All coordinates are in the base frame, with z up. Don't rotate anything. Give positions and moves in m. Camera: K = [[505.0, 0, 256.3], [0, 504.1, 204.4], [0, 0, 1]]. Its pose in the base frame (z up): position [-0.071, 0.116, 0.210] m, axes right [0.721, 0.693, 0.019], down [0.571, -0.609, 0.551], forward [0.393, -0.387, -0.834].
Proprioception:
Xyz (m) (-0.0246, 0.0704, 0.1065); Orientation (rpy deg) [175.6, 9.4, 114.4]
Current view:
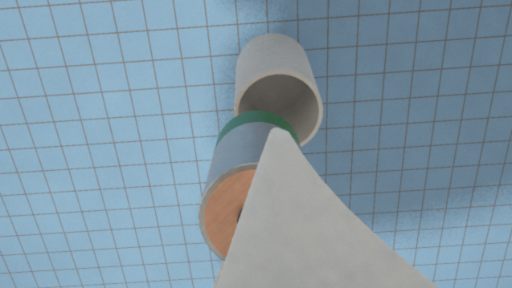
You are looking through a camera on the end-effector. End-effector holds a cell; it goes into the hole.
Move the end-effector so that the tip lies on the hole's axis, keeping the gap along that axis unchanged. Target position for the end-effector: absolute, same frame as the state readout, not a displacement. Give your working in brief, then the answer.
Now at (-0.0246, 0.0704, 0.1065)
Move by (0.0044, 0.0065, 0.0000)
x: -0.0246 + 0.0044 = -0.0202
y: 0.0704 + 0.0065 = 0.0769
z: 0.1065 + 0.0000 = 0.1065
Final answer: (-0.0202, 0.0769, 0.1065)

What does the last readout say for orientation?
[175.6, 9.4, 114.4]

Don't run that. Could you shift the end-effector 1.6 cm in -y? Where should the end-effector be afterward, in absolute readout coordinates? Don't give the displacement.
(-0.0246, 0.0544, 0.1065)
